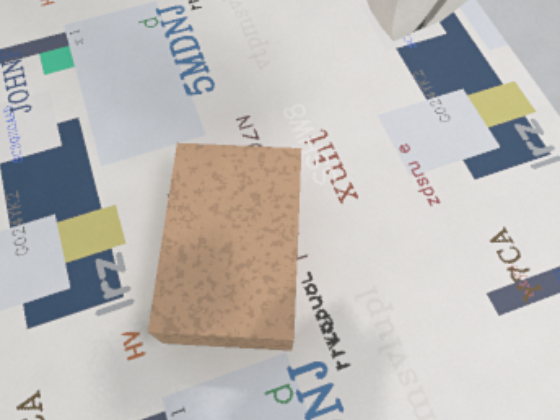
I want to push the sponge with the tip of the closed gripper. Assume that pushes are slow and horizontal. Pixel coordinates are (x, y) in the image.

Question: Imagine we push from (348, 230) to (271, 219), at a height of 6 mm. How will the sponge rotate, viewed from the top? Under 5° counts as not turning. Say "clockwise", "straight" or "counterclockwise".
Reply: counterclockwise
